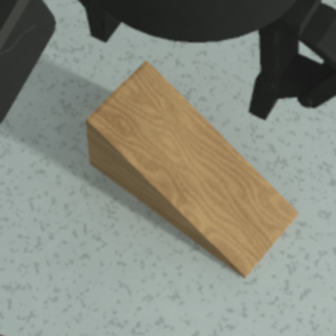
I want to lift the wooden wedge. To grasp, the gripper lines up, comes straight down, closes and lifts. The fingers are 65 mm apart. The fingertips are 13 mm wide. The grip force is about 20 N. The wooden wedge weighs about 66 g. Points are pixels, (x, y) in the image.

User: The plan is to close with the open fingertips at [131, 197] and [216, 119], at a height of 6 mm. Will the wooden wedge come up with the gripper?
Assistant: Yes.
